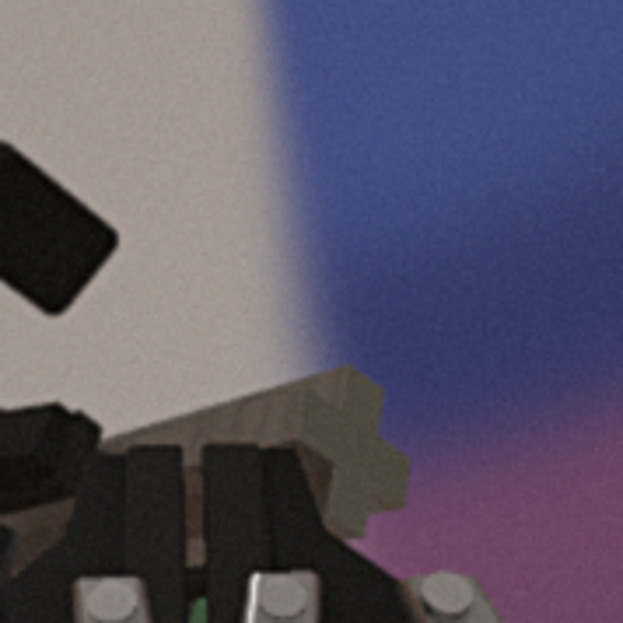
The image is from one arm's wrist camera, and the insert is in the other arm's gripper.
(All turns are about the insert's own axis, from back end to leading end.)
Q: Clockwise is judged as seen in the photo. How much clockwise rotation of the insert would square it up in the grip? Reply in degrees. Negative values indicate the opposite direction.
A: 7
